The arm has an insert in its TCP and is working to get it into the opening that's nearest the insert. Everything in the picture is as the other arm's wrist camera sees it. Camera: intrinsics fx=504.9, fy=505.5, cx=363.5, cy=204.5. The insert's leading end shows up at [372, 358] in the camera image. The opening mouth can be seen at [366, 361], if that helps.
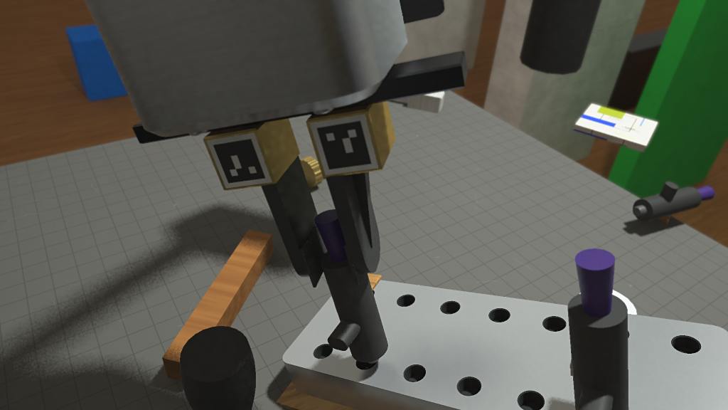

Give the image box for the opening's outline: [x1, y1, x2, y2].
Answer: [356, 354, 375, 369]
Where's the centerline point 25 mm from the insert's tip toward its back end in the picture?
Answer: [355, 304]
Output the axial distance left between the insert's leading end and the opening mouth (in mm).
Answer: 2.1
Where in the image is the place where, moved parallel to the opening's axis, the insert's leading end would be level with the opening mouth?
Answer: [374, 362]
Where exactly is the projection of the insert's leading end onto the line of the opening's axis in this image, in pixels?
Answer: [364, 357]
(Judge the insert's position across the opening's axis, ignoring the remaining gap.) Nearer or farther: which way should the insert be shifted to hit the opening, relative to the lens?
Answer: Farther
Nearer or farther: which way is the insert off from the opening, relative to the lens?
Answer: Nearer
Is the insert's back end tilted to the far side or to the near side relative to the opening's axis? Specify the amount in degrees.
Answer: 0 degrees
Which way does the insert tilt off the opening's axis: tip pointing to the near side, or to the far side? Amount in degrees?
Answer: 0 degrees
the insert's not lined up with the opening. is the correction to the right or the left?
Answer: to the left
